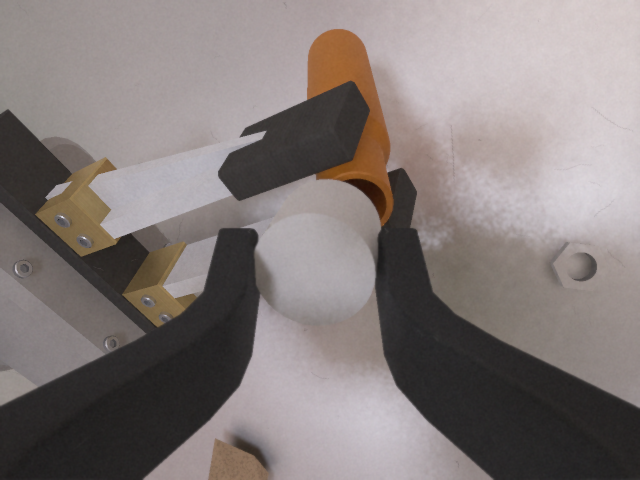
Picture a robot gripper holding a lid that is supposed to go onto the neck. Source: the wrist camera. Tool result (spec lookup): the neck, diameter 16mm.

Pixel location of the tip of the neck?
(354, 206)
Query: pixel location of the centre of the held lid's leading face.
(328, 229)
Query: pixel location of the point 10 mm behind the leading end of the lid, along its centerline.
(321, 249)
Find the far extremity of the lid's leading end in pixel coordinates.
(331, 275)
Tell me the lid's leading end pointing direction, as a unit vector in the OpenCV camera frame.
[0.15, -0.39, 0.91]
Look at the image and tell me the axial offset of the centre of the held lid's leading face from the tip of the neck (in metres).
0.0081
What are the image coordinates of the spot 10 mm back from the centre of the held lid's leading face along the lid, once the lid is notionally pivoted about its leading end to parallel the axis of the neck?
(330, 260)
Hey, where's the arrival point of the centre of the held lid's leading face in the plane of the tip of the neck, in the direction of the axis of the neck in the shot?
(327, 206)
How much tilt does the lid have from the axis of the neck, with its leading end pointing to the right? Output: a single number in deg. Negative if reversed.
8
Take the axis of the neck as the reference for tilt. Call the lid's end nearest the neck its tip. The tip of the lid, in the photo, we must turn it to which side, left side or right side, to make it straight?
left
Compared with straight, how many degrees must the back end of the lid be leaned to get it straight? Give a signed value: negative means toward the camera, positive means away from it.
+14°
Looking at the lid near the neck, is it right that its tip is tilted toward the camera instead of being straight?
No
